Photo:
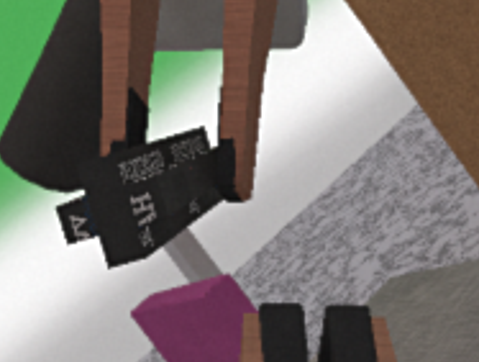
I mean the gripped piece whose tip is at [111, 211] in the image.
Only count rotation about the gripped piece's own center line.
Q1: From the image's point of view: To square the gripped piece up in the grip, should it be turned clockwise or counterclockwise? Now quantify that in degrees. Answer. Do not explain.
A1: Clockwise, 15.8°

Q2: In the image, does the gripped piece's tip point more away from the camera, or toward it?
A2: Toward

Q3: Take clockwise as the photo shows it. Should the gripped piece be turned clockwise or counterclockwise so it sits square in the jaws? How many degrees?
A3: Clockwise, 15.8°

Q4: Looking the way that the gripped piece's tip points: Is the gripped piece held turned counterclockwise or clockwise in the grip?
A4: Clockwise

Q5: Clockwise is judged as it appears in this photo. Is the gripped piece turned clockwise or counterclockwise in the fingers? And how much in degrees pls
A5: Counterclockwise, 15.8°
